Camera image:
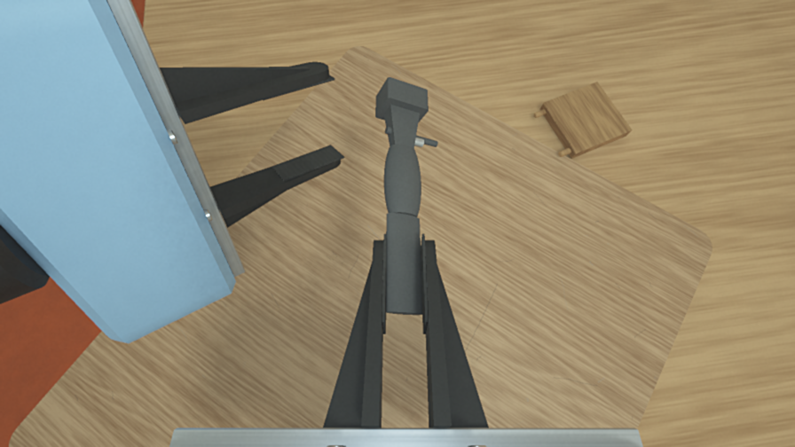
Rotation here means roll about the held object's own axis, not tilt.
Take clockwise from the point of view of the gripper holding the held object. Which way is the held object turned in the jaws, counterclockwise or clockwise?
clockwise
